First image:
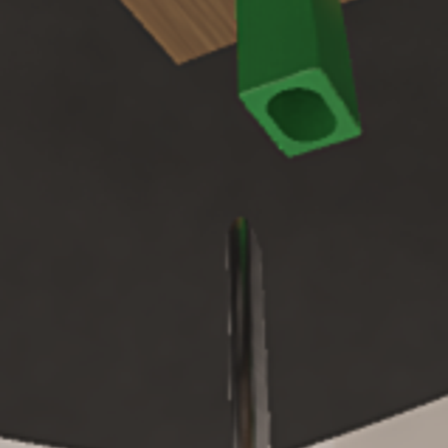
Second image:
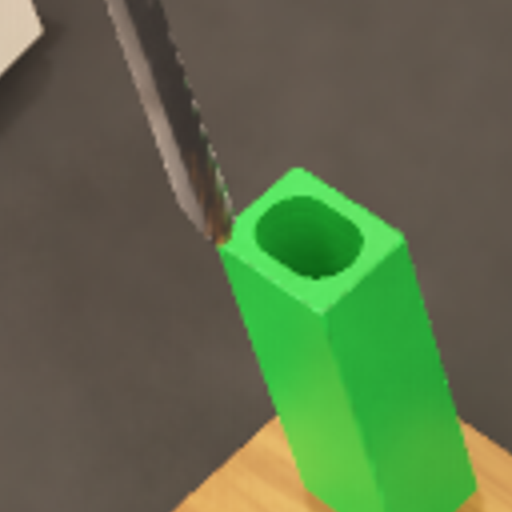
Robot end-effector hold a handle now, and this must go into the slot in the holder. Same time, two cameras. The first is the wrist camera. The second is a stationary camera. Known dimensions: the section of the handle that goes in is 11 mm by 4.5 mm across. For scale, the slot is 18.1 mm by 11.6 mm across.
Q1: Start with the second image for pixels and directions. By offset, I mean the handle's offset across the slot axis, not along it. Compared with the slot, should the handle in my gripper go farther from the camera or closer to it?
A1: It should go farther from the camera.

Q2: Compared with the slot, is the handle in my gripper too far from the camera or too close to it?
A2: It's too close to the camera.

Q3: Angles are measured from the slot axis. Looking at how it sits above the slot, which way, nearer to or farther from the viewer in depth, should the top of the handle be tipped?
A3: Toward the viewer

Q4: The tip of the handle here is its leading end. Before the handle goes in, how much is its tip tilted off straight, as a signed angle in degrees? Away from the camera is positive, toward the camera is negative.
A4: -2.7°
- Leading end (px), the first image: (243, 226)
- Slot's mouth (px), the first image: (302, 116)
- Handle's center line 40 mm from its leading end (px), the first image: (250, 423)
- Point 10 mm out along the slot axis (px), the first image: (306, 157)
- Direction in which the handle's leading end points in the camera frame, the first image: [-0.02, -0.80, 0.60]
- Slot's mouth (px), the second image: (308, 236)
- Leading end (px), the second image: (214, 231)
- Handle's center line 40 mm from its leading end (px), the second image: (139, 19)
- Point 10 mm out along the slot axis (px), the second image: (293, 191)
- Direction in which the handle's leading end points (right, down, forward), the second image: [0.17, 0.79, 0.58]
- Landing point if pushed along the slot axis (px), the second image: (245, 318)
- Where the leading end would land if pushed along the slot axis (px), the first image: (240, 147)

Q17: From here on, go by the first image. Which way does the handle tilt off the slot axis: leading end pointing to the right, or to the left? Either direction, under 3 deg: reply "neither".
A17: neither

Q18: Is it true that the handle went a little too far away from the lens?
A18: Yes

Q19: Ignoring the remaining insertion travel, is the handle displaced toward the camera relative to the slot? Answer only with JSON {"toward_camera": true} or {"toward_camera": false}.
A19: {"toward_camera": false}

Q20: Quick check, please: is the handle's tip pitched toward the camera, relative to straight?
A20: No

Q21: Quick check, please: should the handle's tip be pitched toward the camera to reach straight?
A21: Yes
